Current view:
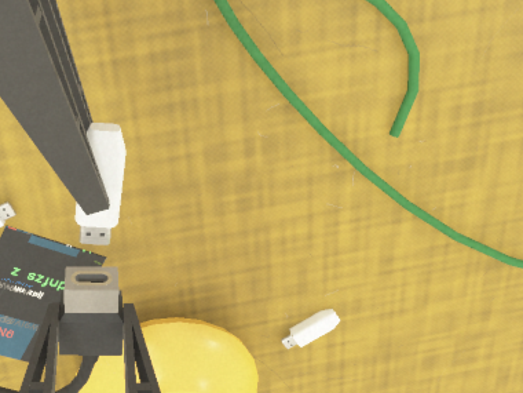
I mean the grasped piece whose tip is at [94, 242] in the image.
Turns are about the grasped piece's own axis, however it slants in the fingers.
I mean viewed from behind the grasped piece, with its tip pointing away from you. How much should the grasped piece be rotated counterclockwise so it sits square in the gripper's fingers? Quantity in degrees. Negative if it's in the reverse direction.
+0.5
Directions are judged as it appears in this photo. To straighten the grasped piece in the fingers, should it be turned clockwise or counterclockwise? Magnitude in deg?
0.5° counterclockwise
